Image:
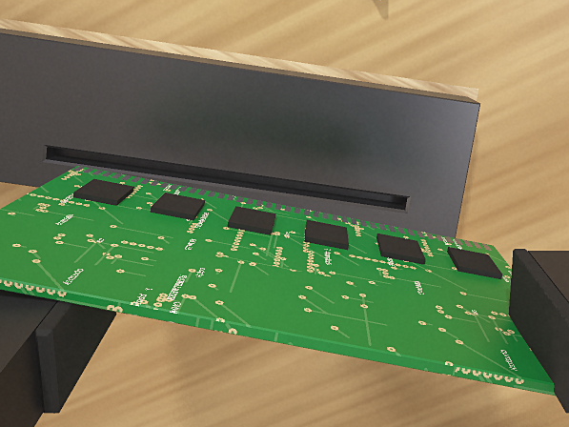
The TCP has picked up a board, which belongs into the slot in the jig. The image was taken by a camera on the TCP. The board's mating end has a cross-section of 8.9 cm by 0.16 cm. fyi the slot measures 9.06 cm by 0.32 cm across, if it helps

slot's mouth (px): (227, 179)
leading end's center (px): (285, 208)
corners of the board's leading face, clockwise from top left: (88, 167), (483, 243), (481, 250), (87, 174)
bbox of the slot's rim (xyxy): [47, 147, 404, 210]
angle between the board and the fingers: 5°
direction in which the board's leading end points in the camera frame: [0.02, -0.11, 0.99]
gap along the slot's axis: 23.6 mm
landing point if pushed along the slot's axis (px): (288, 179)
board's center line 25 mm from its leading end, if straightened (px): (280, 255)

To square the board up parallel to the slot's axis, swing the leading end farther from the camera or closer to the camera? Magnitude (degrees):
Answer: 1° closer

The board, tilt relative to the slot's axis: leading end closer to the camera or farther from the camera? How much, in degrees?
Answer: 1° farther

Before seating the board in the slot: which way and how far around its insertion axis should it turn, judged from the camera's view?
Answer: counterclockwise 2°

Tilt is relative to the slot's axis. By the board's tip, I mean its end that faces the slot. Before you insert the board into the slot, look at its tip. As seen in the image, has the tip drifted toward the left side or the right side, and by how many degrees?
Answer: The right side, 2 degrees

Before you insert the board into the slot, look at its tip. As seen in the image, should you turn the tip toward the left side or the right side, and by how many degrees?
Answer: The left side, 2 degrees

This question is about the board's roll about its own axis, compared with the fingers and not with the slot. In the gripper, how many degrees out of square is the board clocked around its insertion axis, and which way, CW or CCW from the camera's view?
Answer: 11° CW

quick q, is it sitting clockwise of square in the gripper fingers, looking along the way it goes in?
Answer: yes

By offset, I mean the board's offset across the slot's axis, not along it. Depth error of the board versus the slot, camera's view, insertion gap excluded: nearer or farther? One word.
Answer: nearer
